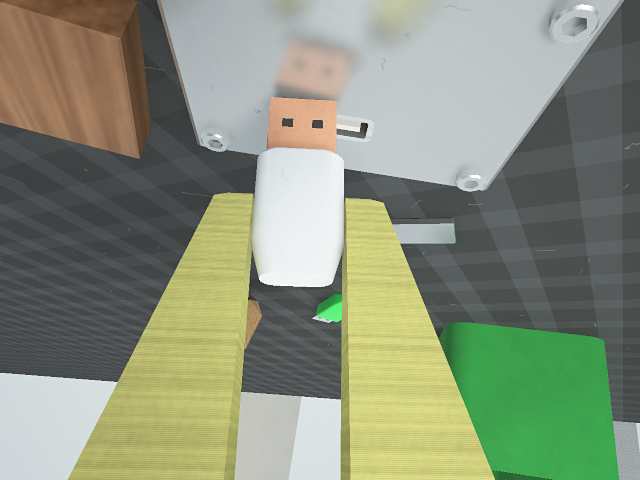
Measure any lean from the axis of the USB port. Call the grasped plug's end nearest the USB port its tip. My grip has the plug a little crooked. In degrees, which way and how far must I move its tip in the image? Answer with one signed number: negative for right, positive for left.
-7°

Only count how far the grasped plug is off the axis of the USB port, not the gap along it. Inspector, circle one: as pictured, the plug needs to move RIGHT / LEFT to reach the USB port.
Right

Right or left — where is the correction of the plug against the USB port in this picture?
Right

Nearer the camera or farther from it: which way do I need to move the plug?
Farther from it.

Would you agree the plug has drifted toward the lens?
Yes

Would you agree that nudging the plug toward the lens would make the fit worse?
Yes
